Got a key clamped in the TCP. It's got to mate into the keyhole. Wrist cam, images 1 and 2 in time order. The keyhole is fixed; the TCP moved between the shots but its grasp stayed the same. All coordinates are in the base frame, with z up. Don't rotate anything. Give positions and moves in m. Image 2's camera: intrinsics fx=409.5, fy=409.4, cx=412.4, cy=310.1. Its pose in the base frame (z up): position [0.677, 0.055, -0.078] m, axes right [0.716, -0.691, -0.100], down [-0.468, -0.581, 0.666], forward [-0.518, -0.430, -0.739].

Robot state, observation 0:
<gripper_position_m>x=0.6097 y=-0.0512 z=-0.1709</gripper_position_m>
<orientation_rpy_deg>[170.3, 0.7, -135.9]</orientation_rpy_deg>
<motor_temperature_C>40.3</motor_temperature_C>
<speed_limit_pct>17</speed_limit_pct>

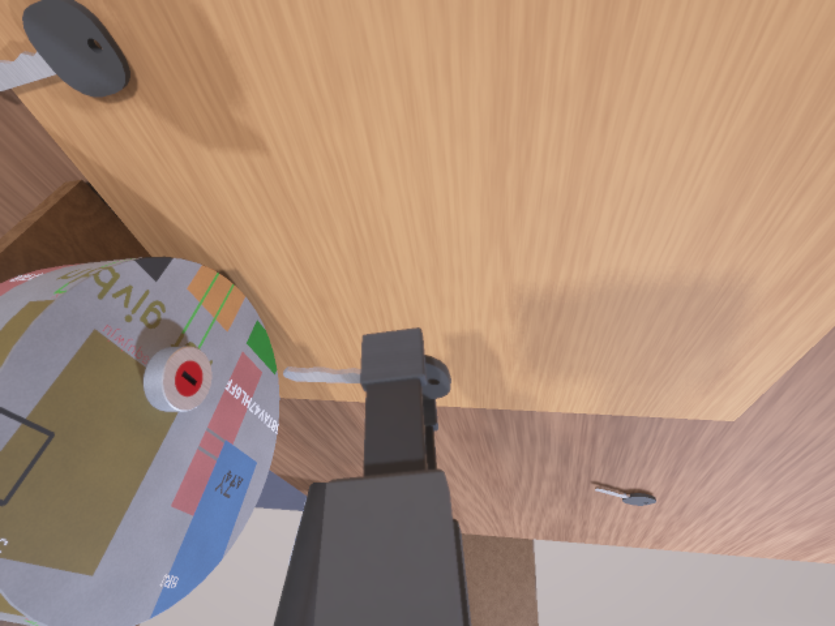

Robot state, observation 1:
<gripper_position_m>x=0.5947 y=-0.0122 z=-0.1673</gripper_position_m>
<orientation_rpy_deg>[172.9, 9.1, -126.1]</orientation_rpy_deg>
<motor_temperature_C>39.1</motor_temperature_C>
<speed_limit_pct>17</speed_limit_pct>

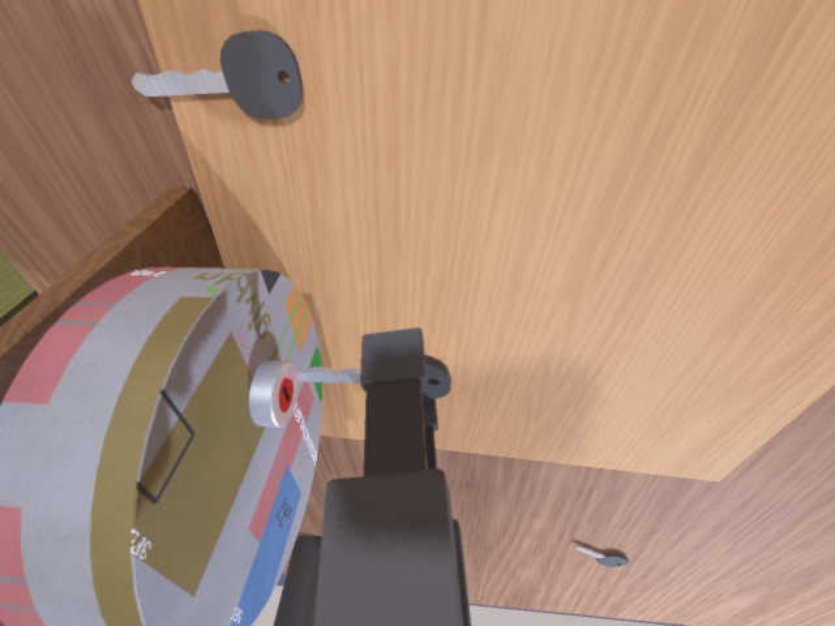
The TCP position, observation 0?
x=0.6097 y=-0.0512 z=-0.1709
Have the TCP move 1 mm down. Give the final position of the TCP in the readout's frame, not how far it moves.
x=0.5947 y=-0.0122 z=-0.1683
